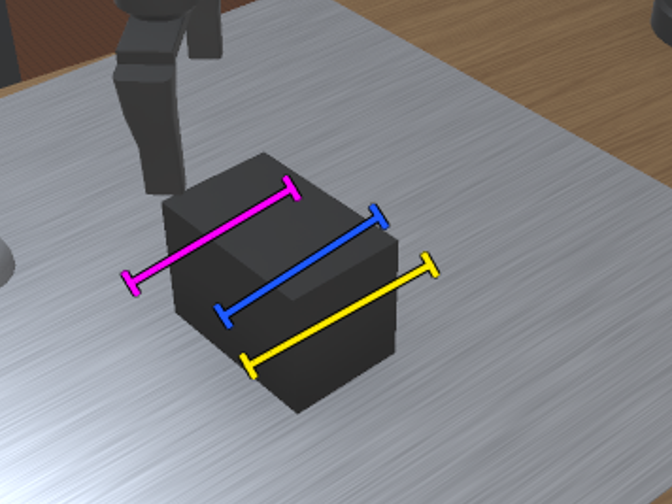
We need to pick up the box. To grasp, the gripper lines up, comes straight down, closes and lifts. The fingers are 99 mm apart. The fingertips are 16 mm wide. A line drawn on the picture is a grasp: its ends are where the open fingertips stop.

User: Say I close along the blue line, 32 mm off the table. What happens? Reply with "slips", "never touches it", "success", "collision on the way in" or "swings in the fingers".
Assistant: success
